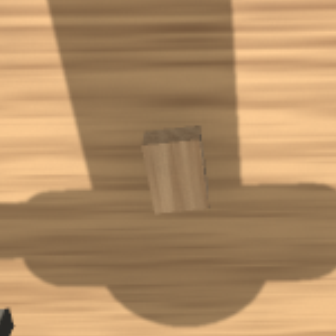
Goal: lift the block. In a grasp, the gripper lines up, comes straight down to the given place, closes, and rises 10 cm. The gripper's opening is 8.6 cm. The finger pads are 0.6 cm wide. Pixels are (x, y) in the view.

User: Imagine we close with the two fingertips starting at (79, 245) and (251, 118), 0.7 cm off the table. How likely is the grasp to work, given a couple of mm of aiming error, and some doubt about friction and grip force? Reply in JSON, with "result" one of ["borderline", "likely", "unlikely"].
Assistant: {"result": "likely"}
